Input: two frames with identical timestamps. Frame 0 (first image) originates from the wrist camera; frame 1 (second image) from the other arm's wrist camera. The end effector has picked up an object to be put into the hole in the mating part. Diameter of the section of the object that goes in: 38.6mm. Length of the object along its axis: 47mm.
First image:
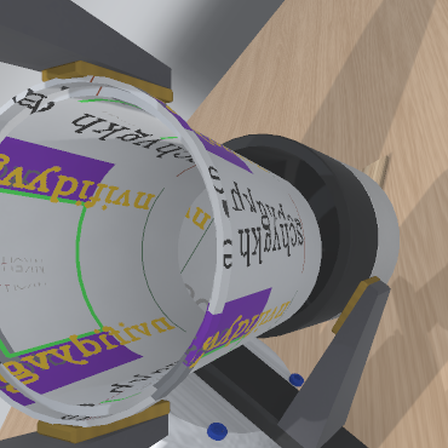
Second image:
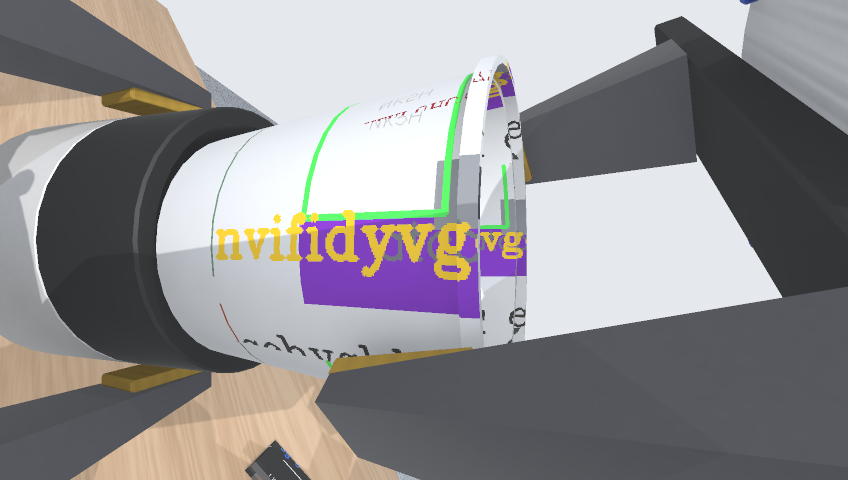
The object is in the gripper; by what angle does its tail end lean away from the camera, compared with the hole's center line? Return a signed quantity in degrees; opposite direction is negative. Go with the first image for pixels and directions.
+1

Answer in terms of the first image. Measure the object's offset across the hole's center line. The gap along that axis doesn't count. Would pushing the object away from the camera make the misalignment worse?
Yes

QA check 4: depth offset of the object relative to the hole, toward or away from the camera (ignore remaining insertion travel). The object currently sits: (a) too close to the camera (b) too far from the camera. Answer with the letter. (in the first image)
b
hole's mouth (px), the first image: x=255, y=235
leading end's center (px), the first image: x=246, y=250
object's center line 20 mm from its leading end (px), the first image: x=190, y=250
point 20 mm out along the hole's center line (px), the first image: x=203, y=232
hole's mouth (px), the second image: x=255, y=239
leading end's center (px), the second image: x=250, y=245
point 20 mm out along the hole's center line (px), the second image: x=348, y=239
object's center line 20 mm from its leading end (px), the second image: x=347, y=245
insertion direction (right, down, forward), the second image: [-0.95, 0.00, 0.30]
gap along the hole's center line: 1.9 mm
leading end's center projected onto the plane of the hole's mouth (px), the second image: x=241, y=245
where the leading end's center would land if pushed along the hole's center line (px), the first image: x=250, y=250
